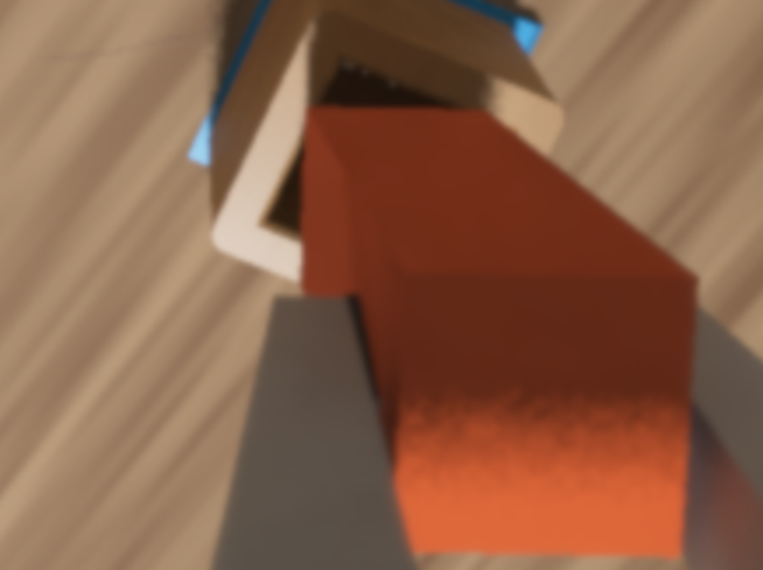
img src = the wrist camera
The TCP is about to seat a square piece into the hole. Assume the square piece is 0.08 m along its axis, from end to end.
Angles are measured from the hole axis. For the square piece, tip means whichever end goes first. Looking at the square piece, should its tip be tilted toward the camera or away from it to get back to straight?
toward
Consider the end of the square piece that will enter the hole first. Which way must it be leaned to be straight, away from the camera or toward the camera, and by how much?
Toward the camera, 8.8°
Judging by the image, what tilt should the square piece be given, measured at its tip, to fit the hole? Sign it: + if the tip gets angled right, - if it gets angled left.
3.6°
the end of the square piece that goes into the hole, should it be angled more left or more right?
right
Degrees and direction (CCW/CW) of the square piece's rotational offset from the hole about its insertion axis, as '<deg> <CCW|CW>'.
22.2 CCW
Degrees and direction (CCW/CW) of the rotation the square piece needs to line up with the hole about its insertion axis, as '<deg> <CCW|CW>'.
22.2 CW
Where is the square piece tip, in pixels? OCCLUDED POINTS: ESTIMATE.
(392, 197)
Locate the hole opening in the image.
(385, 178)
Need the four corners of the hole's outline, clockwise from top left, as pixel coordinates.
(341, 61), (509, 132), (428, 289), (264, 222)
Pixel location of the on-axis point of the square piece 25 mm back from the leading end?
(426, 246)
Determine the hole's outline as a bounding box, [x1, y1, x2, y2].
[264, 61, 509, 289]
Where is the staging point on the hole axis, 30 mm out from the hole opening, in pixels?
(418, 285)
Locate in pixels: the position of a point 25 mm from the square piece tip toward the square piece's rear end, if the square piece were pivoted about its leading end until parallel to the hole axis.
(421, 290)
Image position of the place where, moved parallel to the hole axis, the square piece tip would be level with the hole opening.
(386, 177)
